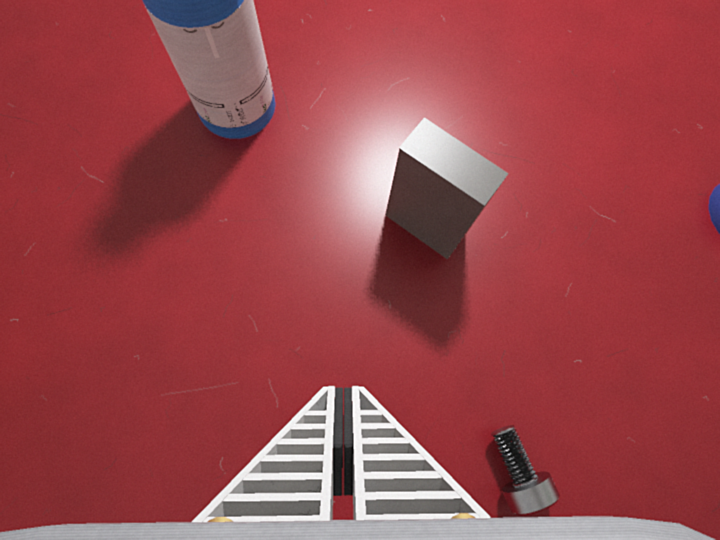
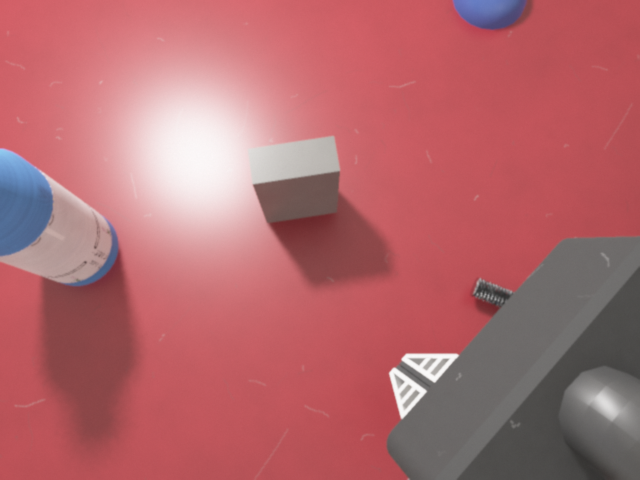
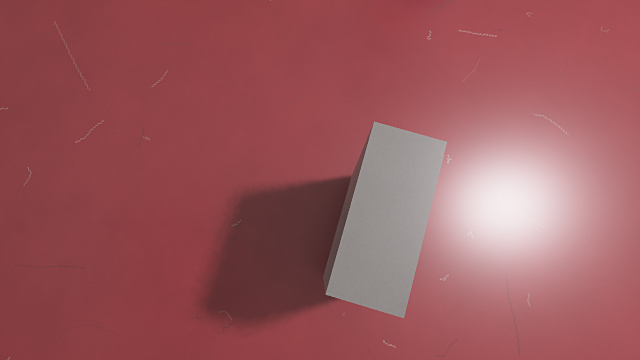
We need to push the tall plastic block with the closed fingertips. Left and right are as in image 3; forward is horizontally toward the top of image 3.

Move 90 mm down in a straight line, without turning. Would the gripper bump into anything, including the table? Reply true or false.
false
